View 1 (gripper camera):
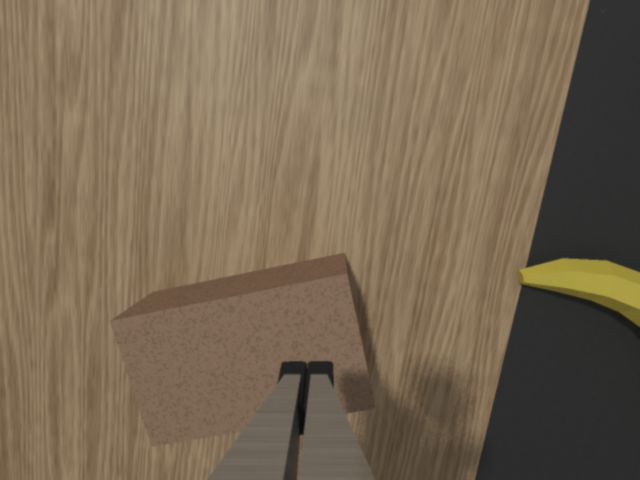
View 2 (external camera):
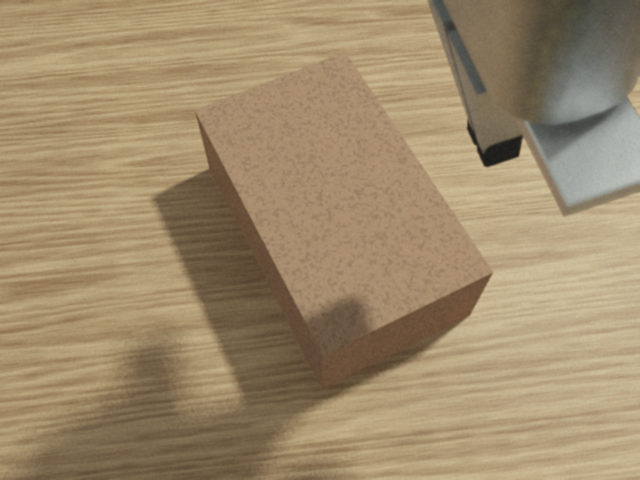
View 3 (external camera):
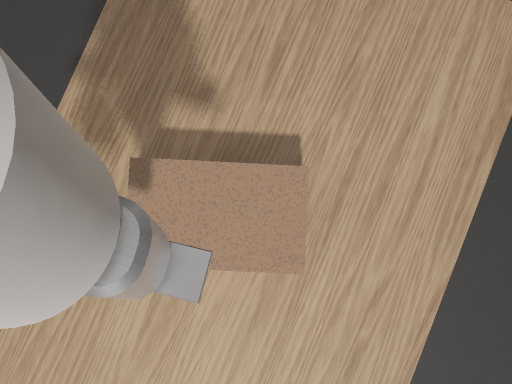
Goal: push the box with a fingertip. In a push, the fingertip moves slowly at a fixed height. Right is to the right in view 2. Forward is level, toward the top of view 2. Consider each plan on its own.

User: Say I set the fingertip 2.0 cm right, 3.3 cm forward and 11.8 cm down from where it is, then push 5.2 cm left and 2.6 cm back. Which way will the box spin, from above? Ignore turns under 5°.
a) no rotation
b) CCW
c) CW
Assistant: c

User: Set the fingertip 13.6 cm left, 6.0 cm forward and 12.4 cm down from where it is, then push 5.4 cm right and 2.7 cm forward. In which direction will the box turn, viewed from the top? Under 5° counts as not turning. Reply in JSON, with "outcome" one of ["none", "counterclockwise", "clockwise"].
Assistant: {"outcome": "clockwise"}

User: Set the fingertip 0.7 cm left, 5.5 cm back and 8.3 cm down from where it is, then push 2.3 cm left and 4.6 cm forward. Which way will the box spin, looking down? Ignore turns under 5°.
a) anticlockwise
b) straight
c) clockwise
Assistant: b

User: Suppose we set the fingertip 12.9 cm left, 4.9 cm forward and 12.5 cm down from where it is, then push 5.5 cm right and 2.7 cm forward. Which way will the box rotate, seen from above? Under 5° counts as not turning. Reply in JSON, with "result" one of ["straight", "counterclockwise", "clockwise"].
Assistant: {"result": "clockwise"}

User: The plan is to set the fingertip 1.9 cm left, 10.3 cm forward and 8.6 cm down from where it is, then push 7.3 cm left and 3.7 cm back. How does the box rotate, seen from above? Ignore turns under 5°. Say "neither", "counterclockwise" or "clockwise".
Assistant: counterclockwise
